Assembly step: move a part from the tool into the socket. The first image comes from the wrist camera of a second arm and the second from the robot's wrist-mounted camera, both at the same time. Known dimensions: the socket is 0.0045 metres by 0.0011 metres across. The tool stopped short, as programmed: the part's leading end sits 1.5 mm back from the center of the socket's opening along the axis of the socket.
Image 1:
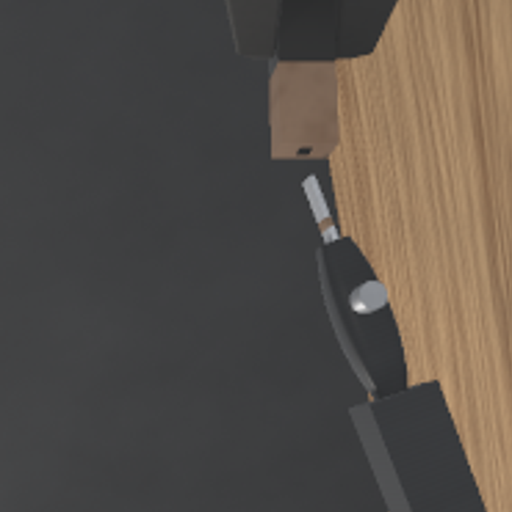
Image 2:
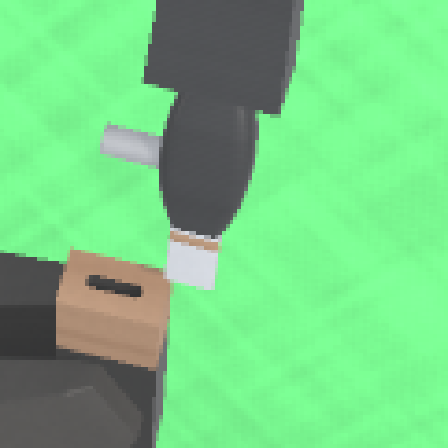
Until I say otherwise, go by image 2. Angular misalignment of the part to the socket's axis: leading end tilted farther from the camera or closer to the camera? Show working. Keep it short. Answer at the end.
Leading end at (188,282)
20 mm back along its center line: (219,73)
If it were straight, that would be at (200,139)
The difference has a component of 76.2 px farther from the camera
At about 11.68 px/mm, that's 76.2 / 11.68 = 6.5 mm
Its rear end leans asin(6.5 / 20) = 19° that way, so its leading end points closer to the camera
Answer: Closer
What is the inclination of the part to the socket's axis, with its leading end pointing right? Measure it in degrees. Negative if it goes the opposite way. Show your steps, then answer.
Leading end at (188,282)
20 mm back along its center line: (219,73)
If it were straight, that would be at (200,139)
The difference has a component of 16.7 px right
At about 14.06 px/mm, that's 16.7 / 14.06 = 1.2 mm
Its rear end leans asin(1.2 / 20) = 3° that way, so its leading end points left
Answer: -3
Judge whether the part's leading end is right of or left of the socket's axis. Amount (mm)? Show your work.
Leading end at (188,282), socket at (114,286)
Gap along the axis ≈ 1.5 mm
Pushed straight in, it lands at (188,292)
Its miss has a component of 73.9 px right
Scale that way ≈ 13.02 px/mm
Offset = 73.9 / 13.02 = 5.7 mm
Answer: 5.7 mm right
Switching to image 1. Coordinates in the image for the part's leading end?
(308,178)
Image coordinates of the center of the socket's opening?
(304,151)
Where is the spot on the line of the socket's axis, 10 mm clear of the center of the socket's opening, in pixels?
(308,268)
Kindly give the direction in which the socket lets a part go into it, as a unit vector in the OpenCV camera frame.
[0.00, -0.96, 0.27]
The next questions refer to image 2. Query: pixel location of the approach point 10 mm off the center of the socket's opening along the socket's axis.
(116,218)
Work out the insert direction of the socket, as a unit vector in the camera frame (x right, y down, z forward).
[0.02, 0.69, 0.72]
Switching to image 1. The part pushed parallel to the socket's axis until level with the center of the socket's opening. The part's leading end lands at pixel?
(307,161)
